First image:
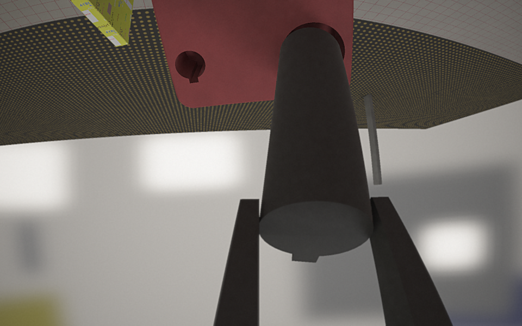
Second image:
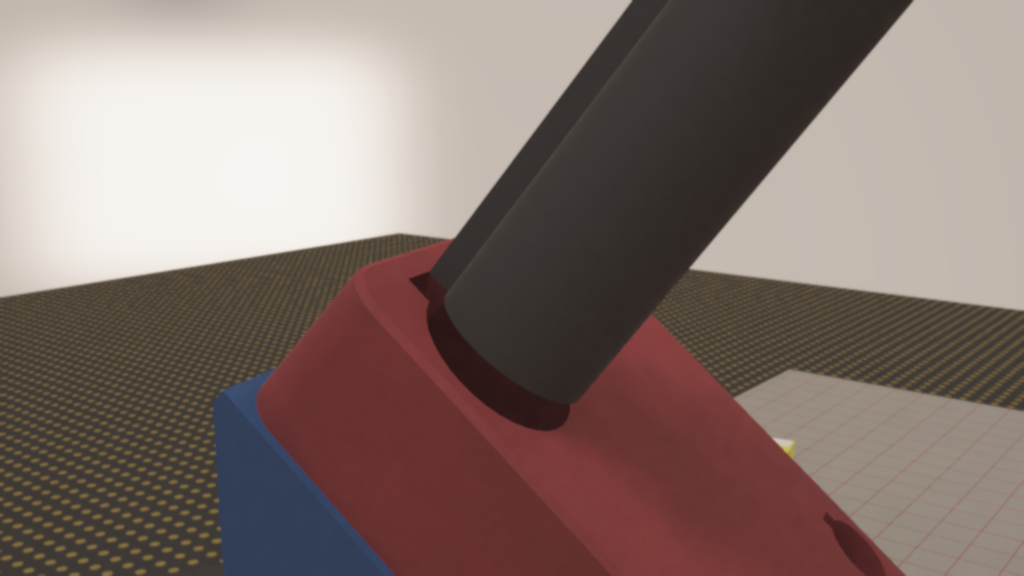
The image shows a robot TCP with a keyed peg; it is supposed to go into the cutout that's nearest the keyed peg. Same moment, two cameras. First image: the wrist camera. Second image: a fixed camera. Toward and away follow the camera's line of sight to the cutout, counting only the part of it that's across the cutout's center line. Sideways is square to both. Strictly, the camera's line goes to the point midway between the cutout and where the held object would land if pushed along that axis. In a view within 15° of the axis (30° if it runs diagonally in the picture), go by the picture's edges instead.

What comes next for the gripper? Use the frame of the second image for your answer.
Tilt the keyed peg's back end 5° right and 7° to the near side, pivoting on its leading end. Turn it 8° counterclockwise, as seen from its back end. Shift the keyed peg 3 mm to the near side. Then slide it straight in.
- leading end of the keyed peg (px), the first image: x=310, y=55
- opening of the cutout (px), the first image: x=313, y=52
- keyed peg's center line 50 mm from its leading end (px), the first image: x=313, y=99
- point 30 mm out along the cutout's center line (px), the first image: x=321, y=71
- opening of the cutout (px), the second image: x=500, y=358
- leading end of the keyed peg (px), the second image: x=513, y=345
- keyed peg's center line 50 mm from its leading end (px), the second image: x=646, y=179
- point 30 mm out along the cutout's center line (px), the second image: x=582, y=272
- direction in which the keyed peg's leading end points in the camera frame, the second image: [-0.59, 0.76, 0.28]
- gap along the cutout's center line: 4 mm
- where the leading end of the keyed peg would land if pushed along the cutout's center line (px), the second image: x=504, y=355
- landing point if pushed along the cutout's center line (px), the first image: x=309, y=53

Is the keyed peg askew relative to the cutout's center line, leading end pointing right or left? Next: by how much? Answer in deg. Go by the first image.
right, 8°

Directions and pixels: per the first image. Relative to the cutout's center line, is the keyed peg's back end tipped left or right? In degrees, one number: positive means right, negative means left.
-8
